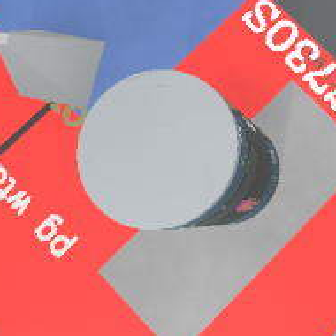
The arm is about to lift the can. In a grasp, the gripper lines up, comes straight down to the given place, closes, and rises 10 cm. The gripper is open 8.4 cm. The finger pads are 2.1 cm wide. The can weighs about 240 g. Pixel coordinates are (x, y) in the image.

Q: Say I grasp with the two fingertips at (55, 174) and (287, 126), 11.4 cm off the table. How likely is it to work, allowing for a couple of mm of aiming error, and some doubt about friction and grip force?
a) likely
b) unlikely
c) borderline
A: a
